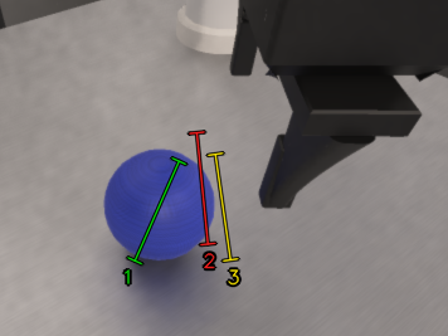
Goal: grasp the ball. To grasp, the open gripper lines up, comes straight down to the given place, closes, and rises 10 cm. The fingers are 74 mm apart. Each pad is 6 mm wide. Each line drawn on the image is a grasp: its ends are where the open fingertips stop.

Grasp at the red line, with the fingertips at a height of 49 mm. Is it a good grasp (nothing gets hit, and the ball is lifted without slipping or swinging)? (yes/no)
no
